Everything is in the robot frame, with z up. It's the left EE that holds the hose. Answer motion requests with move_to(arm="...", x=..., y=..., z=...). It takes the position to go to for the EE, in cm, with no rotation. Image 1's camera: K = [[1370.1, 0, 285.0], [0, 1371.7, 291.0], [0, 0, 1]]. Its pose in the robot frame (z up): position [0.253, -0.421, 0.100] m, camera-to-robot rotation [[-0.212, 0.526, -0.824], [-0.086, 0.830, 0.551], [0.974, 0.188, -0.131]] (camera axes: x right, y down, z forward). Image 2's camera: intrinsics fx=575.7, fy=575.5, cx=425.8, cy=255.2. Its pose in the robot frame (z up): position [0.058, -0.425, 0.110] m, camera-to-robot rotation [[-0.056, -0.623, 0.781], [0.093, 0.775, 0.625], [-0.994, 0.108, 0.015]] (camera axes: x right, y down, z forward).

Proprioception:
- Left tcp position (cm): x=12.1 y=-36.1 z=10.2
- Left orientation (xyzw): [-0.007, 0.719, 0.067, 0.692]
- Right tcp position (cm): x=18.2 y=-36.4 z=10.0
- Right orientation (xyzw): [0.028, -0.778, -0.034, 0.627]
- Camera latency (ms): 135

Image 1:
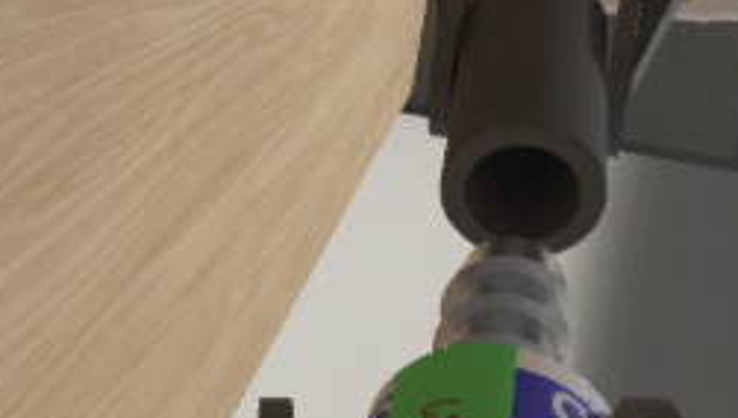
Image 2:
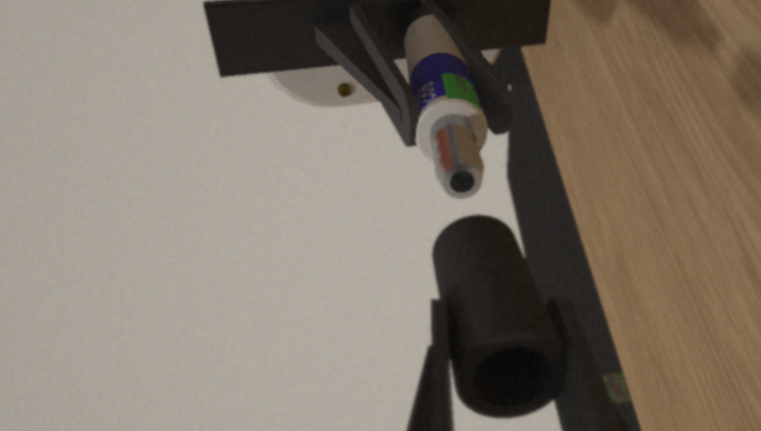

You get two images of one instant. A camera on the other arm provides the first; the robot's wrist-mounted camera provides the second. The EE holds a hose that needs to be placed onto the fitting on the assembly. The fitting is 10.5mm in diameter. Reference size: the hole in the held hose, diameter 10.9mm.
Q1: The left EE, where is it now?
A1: x=12.1 y=-36.1 z=10.2
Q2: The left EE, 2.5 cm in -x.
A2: move_to(arm="left", x=9.6, y=-36.1, z=10.2)
